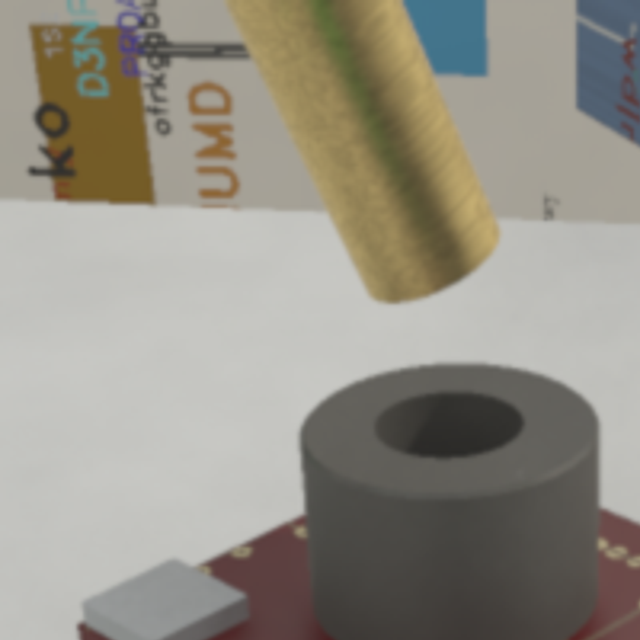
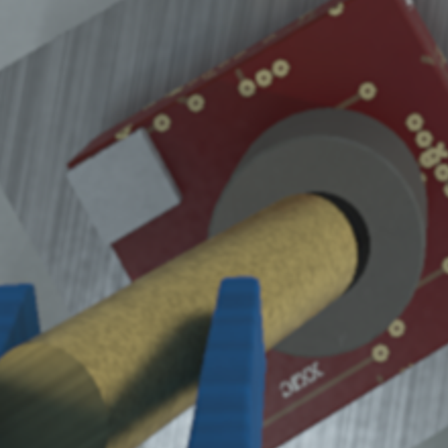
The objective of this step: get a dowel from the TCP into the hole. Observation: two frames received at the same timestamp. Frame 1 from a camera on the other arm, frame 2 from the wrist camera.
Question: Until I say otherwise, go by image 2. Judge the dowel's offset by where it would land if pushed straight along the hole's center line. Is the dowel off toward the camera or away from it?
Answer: toward
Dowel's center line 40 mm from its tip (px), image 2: [88, 391]
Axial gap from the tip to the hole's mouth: 13.5 mm
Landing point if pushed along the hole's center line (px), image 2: [316, 217]
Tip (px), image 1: [432, 258]
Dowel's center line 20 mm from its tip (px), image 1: [331, 41]
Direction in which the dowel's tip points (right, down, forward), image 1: [0.40, 0.68, 0.61]
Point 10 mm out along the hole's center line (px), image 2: [308, 272]
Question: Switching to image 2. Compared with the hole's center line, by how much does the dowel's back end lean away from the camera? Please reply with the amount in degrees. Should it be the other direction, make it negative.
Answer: 8
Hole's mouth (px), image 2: [316, 246]
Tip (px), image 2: [305, 250]
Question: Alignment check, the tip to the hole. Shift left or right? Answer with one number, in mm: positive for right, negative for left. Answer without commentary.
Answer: 1.1
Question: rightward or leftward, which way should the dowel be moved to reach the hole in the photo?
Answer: rightward
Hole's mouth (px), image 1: [448, 424]
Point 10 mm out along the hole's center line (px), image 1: [445, 313]
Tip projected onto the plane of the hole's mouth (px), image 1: [437, 407]
